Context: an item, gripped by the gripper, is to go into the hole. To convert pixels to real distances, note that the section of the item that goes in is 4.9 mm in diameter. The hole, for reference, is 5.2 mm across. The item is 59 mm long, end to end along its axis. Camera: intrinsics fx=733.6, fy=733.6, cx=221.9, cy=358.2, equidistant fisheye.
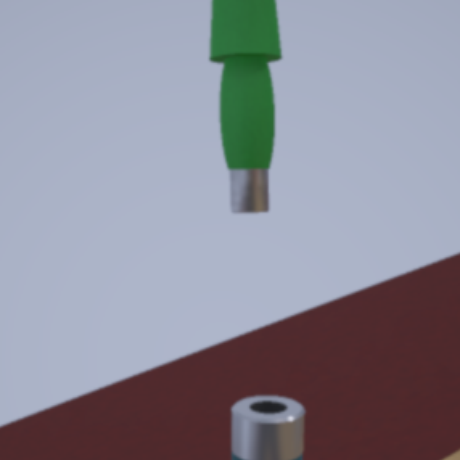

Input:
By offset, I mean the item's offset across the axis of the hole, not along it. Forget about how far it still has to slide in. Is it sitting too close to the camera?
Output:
Yes
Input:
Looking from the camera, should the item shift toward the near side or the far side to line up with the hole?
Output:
Far side
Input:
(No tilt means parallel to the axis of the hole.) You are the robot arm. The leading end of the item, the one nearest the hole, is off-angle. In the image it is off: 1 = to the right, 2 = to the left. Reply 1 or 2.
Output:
1
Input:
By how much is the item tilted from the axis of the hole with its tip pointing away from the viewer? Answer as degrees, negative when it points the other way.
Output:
-1
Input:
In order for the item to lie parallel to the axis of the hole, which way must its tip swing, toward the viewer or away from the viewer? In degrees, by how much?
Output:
away, 1 deg
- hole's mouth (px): (268, 407)
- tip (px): (249, 211)
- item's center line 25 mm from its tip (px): (244, 17)
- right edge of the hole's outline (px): (286, 407)
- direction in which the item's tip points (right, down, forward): [0.03, 0.97, 0.26]
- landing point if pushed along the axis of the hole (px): (247, 419)
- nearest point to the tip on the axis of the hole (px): (271, 209)
